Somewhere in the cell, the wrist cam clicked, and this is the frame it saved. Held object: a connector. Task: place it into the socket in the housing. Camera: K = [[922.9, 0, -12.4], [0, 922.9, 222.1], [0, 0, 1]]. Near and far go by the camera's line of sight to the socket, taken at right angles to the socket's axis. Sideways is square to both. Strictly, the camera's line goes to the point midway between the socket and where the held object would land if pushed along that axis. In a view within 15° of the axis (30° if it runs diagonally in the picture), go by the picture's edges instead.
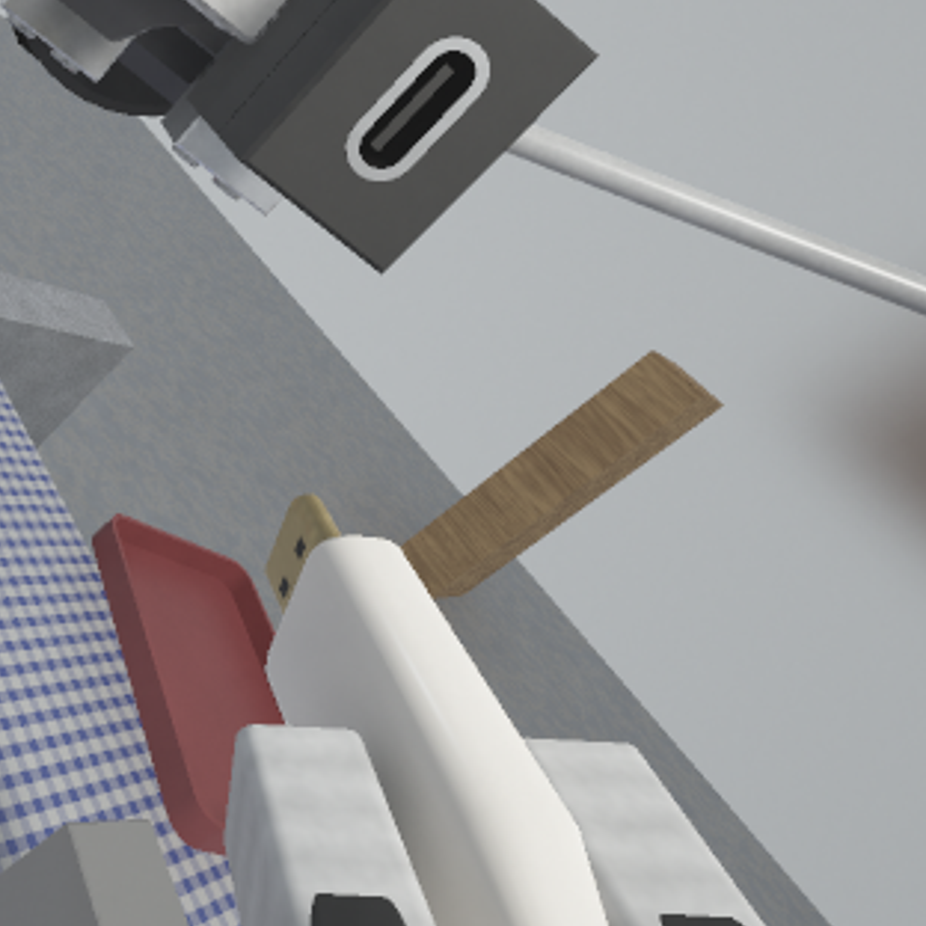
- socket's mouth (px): (416, 110)
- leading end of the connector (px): (291, 535)
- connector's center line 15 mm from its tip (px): (383, 717)
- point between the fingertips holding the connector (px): (421, 792)
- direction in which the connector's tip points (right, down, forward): [-0.06, -0.41, 0.91]
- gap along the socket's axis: 0.6 mm
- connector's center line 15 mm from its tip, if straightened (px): (358, 696)
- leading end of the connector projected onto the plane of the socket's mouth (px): (290, 531)
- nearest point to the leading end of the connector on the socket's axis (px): (419, 112)
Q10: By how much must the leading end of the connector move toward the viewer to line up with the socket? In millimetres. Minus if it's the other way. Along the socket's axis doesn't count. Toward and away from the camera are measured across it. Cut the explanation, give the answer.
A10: 21.8
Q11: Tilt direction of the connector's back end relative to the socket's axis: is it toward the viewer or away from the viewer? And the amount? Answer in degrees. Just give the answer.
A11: 8.9° away
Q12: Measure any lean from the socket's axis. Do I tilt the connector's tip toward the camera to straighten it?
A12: No.
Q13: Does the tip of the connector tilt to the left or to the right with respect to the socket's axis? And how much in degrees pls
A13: 1.2° left
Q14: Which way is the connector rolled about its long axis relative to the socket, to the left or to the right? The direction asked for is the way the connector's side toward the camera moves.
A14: left
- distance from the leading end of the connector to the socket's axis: 32.2 mm
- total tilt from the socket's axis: 9.0°
